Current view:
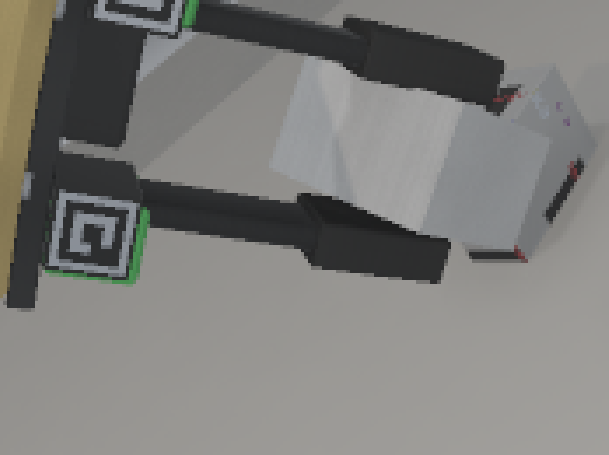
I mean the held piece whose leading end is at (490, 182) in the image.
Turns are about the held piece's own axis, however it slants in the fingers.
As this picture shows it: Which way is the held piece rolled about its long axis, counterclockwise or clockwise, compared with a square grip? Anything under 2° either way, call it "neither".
Clockwise
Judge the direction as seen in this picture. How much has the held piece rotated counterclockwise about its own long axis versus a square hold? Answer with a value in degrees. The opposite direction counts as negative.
-9
